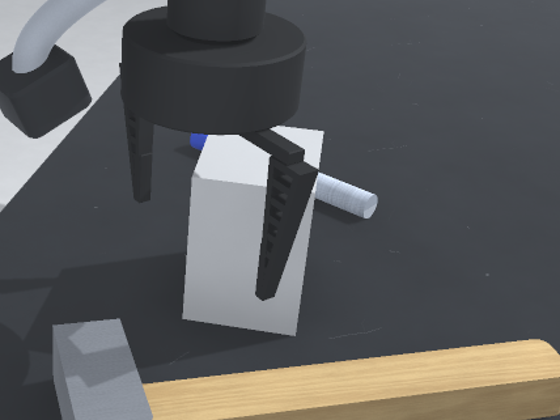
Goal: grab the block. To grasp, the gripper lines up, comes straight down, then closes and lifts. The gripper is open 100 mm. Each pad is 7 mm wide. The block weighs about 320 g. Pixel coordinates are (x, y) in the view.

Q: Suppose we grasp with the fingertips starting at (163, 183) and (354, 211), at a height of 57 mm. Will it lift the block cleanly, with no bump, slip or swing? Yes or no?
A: Yes
